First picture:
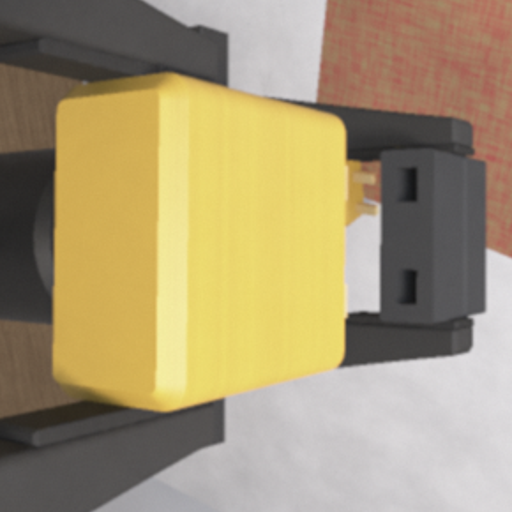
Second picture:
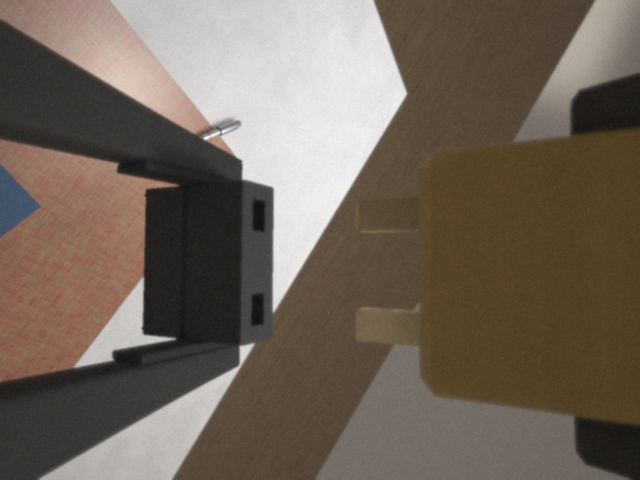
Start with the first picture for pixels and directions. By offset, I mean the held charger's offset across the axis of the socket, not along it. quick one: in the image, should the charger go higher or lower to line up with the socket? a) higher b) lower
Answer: a

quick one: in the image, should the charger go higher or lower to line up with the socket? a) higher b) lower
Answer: a

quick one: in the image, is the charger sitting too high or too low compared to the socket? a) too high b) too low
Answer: b

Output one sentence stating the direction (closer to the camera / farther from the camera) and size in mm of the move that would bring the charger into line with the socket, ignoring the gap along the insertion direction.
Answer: Move it 1.0 mm closer to the camera.

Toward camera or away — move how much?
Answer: 1.0 mm toward the camera.
